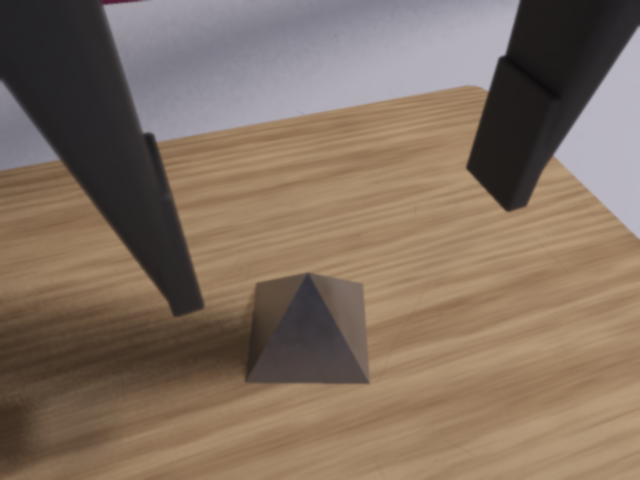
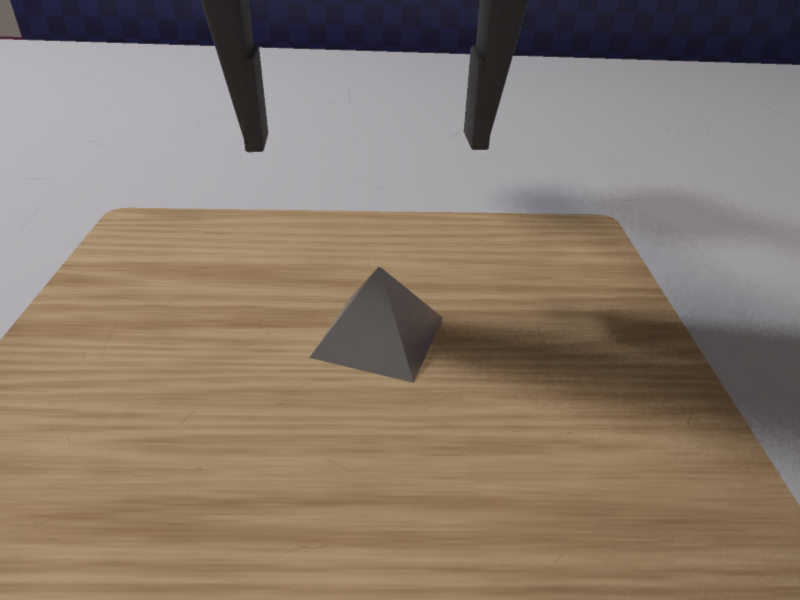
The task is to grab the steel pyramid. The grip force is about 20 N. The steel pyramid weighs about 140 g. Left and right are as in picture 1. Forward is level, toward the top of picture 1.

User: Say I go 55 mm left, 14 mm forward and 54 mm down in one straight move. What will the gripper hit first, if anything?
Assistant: The steel pyramid
